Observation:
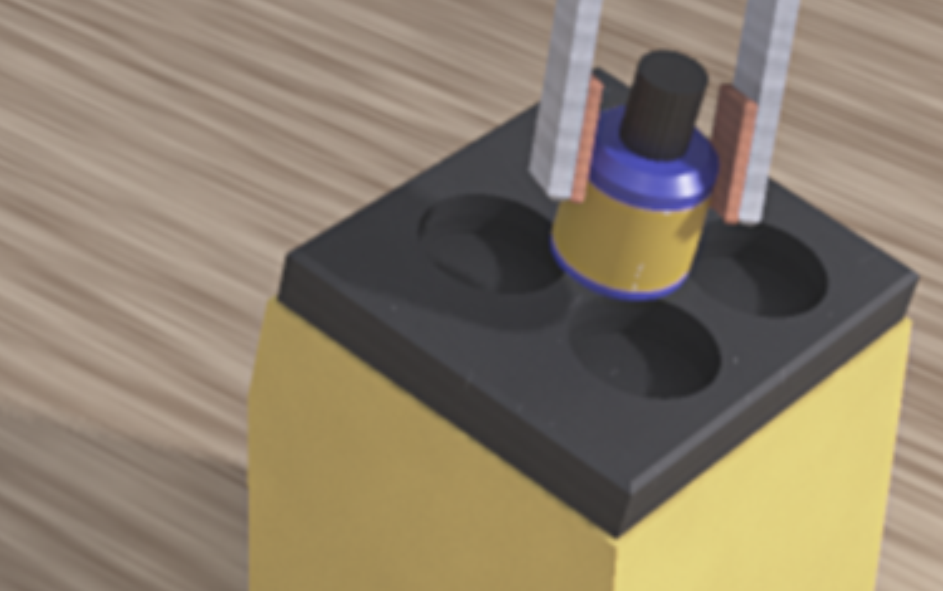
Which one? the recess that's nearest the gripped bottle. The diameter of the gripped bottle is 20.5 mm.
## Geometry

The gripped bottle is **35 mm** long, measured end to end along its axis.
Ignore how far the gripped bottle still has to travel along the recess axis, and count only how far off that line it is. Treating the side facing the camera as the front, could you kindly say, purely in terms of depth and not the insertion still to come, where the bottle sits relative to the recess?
Behind it
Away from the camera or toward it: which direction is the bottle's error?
Away from the camera.
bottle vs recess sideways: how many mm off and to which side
7.5 mm, left
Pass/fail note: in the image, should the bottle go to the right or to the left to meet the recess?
To the right
